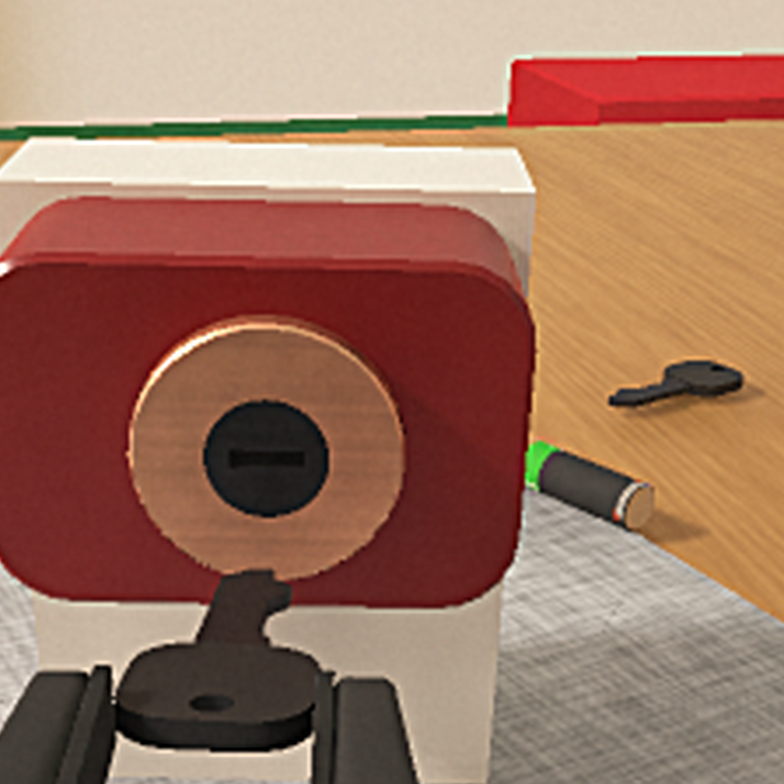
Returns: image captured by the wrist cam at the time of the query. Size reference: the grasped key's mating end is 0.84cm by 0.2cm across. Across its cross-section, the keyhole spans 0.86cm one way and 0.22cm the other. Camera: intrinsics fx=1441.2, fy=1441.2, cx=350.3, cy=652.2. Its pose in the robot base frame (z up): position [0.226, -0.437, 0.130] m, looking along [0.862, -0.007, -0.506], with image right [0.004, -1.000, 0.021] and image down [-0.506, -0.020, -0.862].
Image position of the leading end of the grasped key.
[262, 577]
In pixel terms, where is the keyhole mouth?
[266, 459]
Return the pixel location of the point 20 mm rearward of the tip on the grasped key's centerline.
[239, 641]
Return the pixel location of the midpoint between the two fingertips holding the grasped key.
[215, 704]
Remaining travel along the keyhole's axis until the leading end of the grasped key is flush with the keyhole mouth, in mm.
6.3 mm
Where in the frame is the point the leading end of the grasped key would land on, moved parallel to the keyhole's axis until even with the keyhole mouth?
[265, 552]
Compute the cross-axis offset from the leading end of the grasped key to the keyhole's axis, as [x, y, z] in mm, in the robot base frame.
[0.0, -0.2, 11.7]
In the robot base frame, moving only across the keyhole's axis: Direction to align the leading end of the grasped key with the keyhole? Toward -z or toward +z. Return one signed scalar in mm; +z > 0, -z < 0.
+11.7
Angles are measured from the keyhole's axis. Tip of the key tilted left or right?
Right
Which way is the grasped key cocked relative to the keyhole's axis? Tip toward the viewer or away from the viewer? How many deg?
8° away
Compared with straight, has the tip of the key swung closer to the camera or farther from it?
farther
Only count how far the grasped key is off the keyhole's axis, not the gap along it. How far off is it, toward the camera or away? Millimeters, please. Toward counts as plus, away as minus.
-11.7 mm
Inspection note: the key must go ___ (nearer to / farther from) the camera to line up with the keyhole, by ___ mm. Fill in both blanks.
Nearer to, 11.7 mm
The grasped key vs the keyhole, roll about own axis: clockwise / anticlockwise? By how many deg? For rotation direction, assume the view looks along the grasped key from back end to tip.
0°
